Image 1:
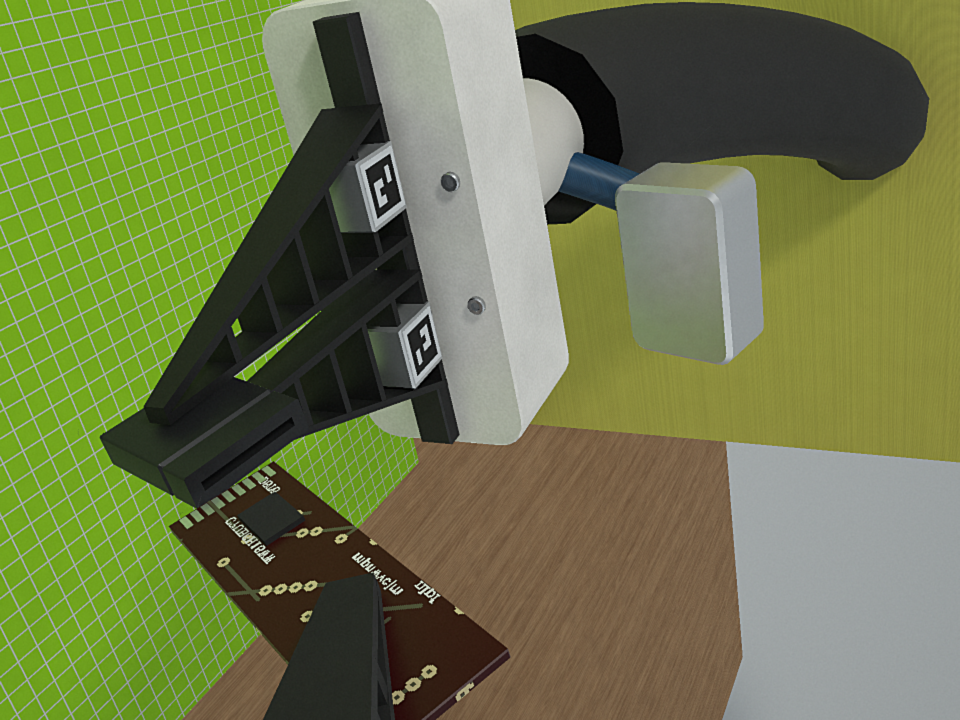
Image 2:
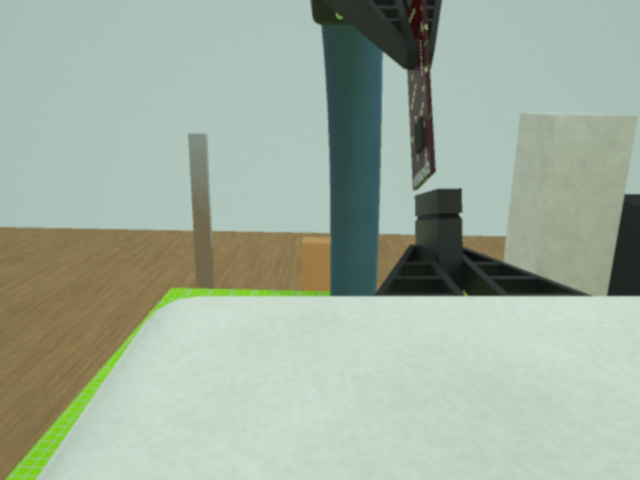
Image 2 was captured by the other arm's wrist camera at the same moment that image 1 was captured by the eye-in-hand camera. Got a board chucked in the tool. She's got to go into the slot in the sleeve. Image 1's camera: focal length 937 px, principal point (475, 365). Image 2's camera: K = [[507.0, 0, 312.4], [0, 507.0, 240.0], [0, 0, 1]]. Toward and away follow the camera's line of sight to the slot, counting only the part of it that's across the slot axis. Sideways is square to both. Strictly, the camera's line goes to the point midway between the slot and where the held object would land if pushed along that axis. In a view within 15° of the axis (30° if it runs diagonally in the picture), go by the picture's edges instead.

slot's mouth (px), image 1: (249, 452)
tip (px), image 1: (223, 495)
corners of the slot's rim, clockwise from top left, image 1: (201, 482), (291, 416), (294, 425), (205, 491)
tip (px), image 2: (423, 182)
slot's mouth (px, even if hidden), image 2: (436, 192)
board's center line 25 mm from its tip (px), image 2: (419, 110)
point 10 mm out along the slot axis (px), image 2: (436, 159)
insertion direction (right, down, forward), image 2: [0.02, 1.00, 0.01]
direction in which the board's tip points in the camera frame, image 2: [0.01, 0.98, -0.18]
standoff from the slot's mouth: 4.1 mm
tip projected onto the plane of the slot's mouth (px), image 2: (423, 194)
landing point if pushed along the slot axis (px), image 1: (210, 489)
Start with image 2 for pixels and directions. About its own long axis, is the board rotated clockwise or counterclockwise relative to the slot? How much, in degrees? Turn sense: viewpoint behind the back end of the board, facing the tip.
1.4° counterclockwise
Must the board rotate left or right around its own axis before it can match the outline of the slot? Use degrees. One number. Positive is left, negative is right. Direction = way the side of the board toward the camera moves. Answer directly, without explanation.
+1.4
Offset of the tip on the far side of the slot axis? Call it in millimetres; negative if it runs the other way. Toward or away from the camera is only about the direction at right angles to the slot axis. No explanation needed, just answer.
+8.7
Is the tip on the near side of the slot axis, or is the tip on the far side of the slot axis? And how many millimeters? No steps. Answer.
8.7 mm to the far side
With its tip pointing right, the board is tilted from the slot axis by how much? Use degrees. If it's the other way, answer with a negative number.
+2.2
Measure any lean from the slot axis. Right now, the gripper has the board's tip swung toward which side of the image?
Right
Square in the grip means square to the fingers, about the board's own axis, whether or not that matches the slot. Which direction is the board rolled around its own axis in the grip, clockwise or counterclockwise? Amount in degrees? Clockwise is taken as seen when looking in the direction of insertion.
1.5° counterclockwise
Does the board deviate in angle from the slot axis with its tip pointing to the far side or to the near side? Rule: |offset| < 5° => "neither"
near side
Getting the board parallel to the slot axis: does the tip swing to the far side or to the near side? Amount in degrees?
10.9° to the far side
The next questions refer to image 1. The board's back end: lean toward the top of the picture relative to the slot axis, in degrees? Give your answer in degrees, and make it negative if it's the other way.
-8.7
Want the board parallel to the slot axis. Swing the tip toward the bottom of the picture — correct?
yes
